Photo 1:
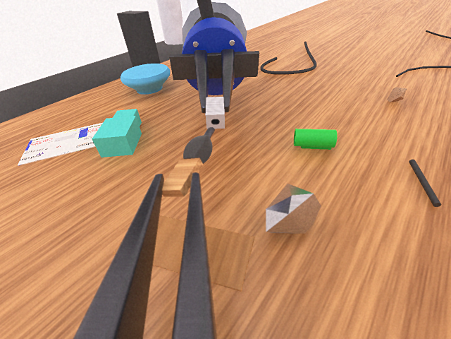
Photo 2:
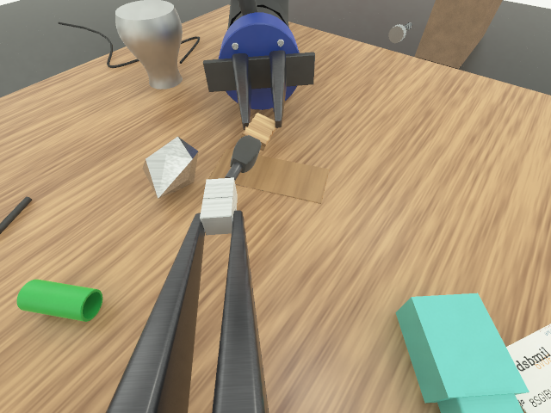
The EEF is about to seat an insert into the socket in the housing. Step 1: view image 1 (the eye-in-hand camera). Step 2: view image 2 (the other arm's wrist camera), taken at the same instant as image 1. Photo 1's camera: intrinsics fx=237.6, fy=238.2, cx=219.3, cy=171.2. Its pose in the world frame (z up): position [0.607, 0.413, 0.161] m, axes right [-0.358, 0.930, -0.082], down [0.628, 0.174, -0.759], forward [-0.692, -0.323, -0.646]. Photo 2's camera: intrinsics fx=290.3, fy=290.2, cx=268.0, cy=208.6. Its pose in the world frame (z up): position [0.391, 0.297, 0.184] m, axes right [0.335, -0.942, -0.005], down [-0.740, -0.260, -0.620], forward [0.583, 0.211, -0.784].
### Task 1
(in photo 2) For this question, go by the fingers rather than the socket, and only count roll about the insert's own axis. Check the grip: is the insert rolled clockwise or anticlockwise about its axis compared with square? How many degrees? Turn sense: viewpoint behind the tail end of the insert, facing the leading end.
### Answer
Hard to tell from this view: somewhere between 11 degrees anticlockwise and 40 degrees anticlockwise. I'd look again from closer, or from another side.

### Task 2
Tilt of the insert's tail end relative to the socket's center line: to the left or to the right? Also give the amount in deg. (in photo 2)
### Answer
Right, 20 degrees

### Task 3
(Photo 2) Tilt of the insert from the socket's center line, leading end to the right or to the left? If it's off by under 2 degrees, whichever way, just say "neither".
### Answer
Left

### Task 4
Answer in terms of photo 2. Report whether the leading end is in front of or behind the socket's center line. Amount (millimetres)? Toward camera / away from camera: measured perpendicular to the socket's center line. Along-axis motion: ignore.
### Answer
Behind, 0.7 mm

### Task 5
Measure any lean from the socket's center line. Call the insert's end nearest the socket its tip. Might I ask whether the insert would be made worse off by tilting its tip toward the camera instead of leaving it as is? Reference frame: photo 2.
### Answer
No

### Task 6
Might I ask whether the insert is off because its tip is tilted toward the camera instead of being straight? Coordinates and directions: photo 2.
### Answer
No

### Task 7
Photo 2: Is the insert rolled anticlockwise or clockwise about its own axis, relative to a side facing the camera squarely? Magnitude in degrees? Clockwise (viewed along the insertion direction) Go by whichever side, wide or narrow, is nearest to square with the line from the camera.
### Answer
Hard to tell from this view: probably between 30 degrees clockwise and 1 degree clockwise. A closer look or another angle would help.

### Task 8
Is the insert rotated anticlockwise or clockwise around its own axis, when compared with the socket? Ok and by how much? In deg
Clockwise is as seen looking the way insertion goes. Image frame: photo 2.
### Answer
Can't tell exactly from this view: somewhere between 8 degrees anticlockwise and 37 degrees anticlockwise. I'd look again from closer, or from another side.
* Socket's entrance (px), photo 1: (215, 121)
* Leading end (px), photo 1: (211, 129)
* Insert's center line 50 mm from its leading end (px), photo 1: (178, 181)
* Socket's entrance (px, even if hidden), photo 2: (222, 187)
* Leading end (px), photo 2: (229, 180)
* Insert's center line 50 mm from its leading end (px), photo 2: (262, 127)
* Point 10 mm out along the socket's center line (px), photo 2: (223, 174)
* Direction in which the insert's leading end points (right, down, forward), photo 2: [-0.31, 0.70, -0.64]
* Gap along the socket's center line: 7.0 mm
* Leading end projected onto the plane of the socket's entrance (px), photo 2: (228, 189)
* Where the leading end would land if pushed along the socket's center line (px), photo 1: (211, 123)

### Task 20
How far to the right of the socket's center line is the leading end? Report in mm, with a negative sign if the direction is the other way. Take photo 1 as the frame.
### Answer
-2.7

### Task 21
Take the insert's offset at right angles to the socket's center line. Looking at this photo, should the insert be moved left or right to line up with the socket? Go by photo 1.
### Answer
It should be moved right.
